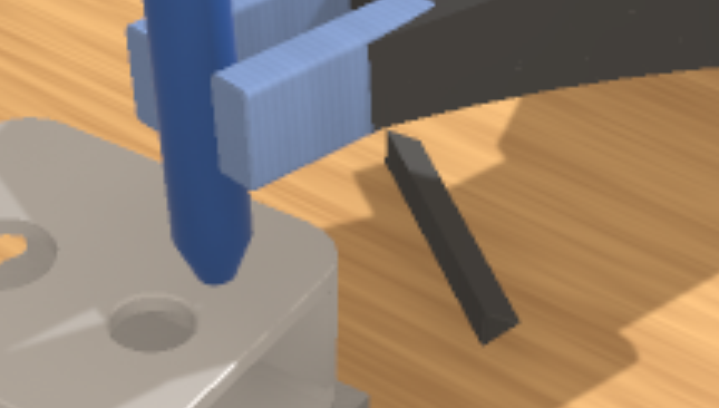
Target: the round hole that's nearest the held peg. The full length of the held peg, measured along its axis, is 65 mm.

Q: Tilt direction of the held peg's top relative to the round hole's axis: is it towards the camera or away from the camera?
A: away
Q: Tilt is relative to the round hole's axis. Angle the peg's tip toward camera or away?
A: away
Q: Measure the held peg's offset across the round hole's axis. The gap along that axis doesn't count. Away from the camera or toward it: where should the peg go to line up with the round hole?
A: Toward it
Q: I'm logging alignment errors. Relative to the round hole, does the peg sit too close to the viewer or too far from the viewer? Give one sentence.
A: It sits too far from the viewer.
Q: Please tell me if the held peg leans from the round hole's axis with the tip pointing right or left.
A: right
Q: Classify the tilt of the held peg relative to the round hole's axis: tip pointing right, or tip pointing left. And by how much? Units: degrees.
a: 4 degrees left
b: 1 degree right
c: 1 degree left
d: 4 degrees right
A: d
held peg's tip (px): (216, 274)
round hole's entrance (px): (152, 321)
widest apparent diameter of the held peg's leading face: 40 px
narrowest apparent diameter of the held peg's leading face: 22 px
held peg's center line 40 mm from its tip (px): (193, 54)
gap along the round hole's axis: 8.0 mm
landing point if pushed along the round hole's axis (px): (217, 312)
